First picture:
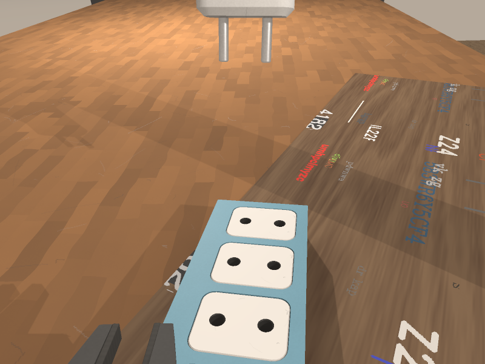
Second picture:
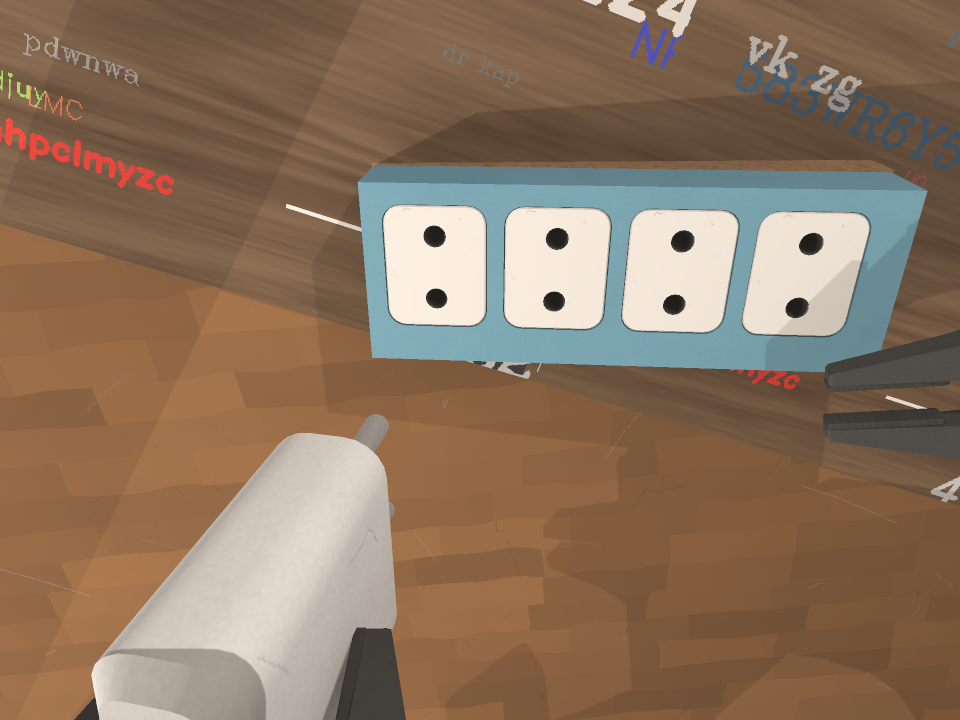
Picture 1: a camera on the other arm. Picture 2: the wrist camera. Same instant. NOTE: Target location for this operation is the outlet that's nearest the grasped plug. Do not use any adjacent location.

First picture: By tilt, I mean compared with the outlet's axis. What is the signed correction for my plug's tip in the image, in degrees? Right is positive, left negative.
2°
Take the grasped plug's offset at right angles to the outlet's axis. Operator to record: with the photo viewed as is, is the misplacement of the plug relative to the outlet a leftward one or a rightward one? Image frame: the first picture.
Leftward
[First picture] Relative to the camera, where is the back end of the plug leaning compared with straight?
Away from the camera
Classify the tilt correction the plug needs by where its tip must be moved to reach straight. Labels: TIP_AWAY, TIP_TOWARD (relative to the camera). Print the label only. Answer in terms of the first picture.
TIP_AWAY
